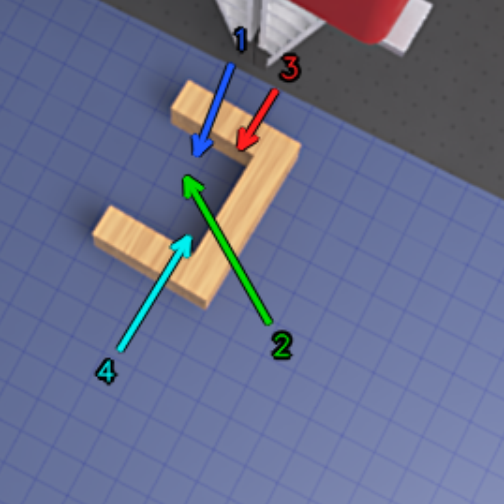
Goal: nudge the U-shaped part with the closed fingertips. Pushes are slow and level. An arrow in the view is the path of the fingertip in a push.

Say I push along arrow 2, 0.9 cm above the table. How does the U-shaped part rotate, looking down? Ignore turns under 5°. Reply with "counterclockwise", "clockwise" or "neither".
clockwise
